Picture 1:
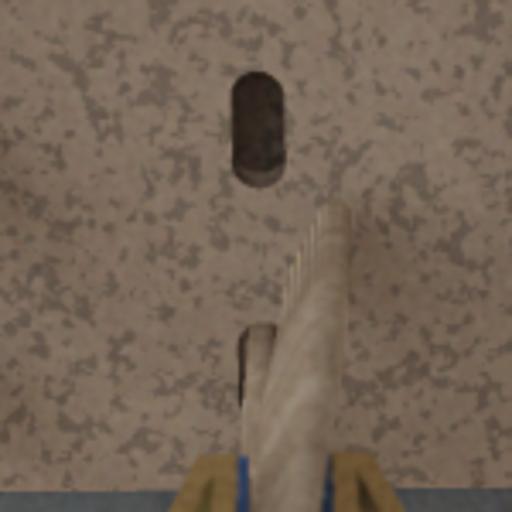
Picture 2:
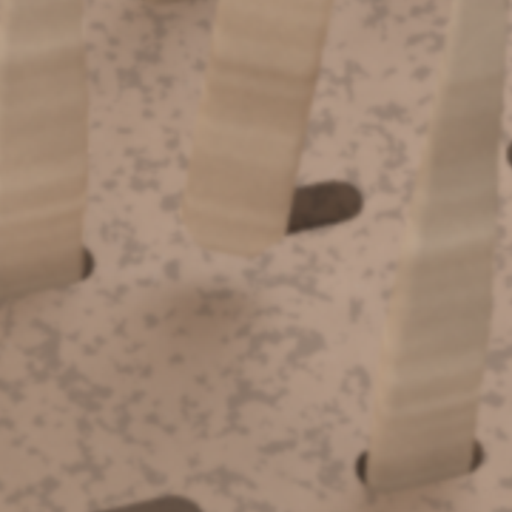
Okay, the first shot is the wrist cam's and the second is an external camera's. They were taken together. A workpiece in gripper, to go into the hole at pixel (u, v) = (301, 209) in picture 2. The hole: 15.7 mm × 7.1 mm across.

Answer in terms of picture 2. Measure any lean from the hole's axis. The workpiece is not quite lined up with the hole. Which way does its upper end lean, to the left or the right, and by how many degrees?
To the right, 5°

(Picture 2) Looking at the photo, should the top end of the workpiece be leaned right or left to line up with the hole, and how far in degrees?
Left, 5°

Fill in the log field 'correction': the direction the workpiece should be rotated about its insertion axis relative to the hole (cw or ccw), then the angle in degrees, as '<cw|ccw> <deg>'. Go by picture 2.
ccw 28

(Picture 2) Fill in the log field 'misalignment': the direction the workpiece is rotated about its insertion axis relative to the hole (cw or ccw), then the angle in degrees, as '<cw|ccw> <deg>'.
cw 28

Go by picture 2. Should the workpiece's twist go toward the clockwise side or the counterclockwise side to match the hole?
counterclockwise

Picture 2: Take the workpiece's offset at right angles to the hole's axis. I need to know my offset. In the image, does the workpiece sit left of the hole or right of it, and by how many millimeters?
Left of it, 8.5 mm

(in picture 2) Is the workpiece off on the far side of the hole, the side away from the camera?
No

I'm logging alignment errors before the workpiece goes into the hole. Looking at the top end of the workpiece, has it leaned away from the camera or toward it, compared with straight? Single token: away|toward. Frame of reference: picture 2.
away

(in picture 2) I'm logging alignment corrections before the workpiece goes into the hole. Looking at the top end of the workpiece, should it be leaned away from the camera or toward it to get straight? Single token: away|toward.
toward
